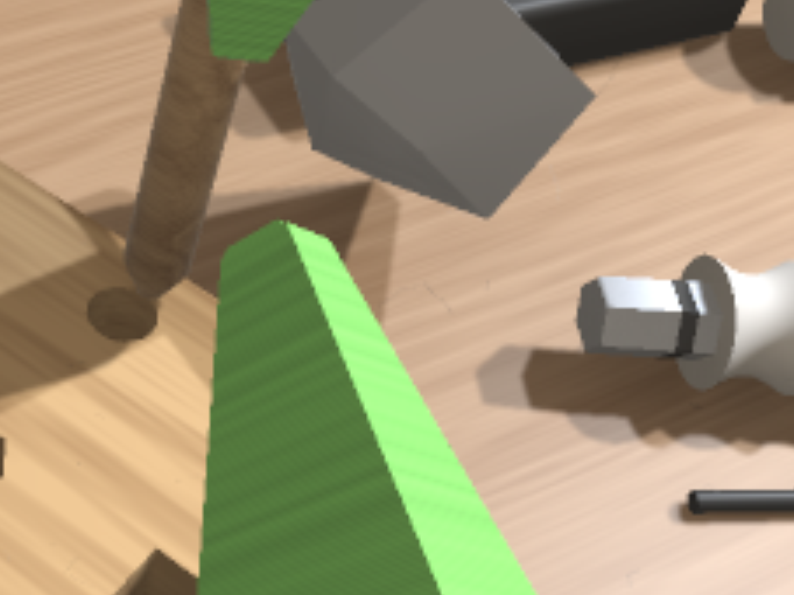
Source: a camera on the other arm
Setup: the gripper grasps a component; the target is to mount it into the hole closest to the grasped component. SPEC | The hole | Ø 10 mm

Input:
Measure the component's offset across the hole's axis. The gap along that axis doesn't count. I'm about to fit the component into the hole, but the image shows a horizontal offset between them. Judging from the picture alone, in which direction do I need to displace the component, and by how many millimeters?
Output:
Left, 3.1 mm.

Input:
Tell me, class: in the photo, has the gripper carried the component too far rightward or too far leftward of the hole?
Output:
It has carried it too far rightward.

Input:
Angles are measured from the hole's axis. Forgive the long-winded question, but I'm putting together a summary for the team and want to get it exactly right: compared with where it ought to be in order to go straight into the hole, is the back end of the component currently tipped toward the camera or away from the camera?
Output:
Away

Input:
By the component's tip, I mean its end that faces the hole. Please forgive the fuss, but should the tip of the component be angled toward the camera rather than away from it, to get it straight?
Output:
No

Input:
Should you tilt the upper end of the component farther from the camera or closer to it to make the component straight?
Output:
closer

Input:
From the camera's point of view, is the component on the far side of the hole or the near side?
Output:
The far side
